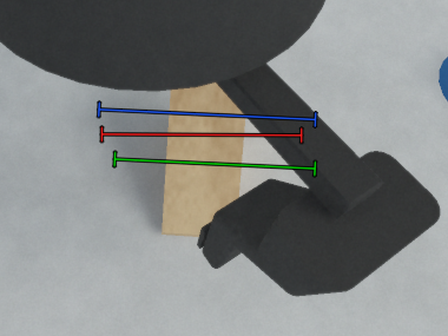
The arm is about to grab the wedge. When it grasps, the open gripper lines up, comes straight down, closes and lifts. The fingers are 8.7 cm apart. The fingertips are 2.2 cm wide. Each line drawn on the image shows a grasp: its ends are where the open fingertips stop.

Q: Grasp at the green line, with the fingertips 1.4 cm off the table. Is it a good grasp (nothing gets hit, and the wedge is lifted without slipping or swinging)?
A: Yes.
